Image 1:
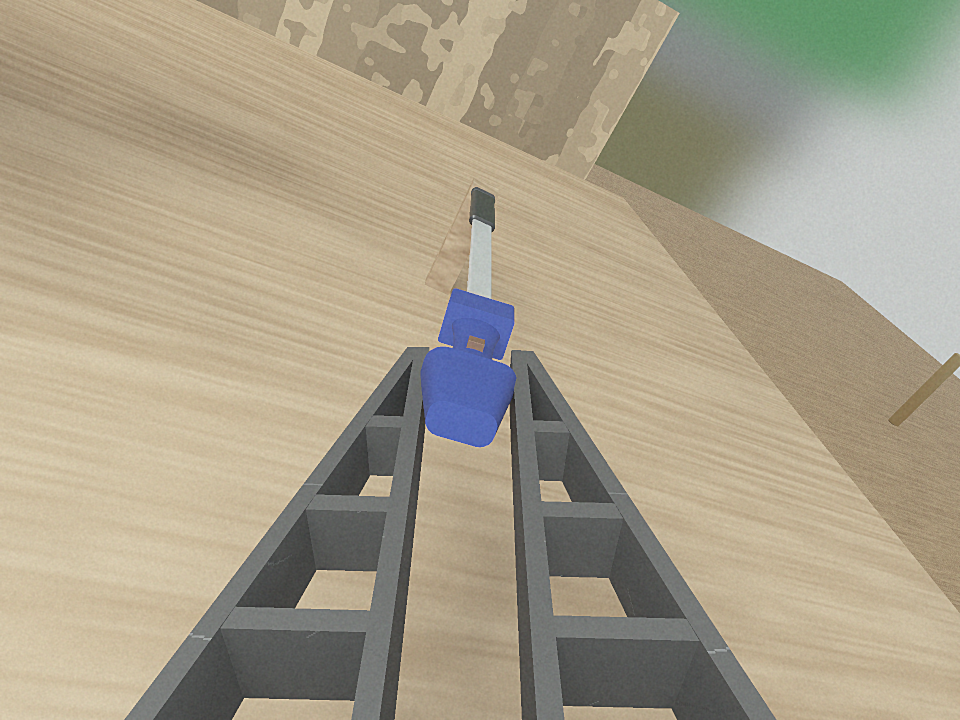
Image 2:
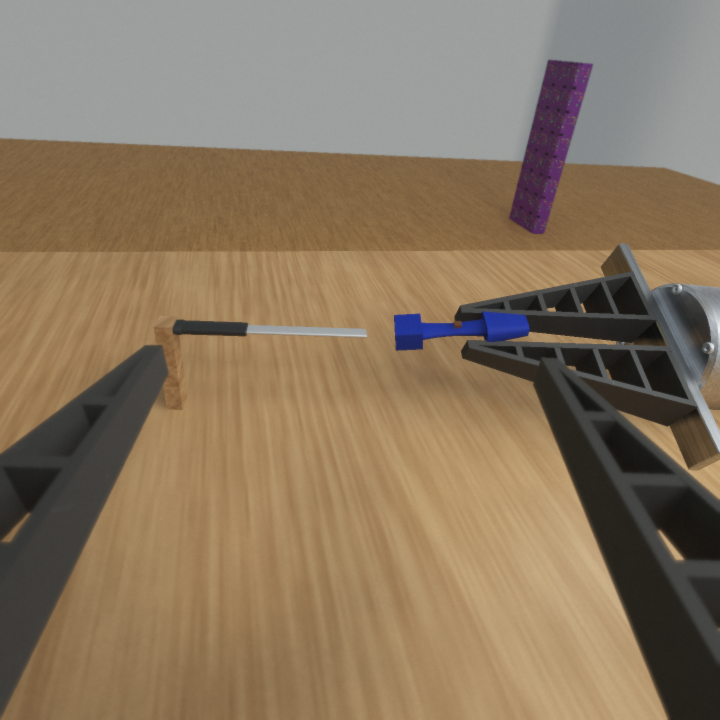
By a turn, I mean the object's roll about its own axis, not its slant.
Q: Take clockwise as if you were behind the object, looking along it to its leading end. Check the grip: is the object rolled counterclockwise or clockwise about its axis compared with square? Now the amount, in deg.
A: Clockwise, 15°
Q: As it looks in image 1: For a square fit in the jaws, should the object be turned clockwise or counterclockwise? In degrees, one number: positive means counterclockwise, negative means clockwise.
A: 15
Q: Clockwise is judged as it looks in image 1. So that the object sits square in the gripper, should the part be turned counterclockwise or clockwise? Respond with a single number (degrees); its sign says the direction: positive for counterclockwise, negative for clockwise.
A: 15
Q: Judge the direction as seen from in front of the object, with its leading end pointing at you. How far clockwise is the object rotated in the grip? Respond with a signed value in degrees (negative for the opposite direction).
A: -15
